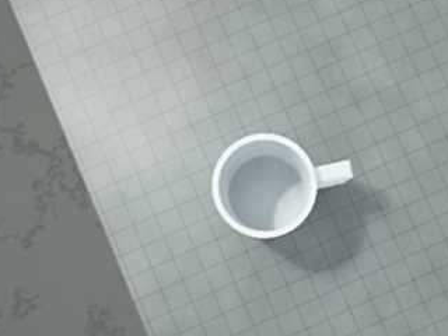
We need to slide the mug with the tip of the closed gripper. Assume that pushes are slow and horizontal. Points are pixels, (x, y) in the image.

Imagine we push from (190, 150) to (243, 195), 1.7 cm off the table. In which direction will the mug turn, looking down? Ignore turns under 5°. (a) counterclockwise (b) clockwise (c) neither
a
